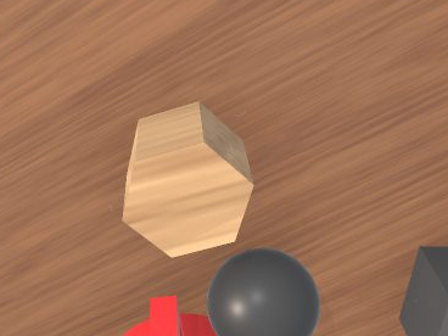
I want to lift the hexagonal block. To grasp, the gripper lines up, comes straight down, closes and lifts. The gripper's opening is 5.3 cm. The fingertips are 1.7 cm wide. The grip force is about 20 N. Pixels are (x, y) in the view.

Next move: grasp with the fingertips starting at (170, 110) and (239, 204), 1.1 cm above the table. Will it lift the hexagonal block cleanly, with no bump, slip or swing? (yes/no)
yes
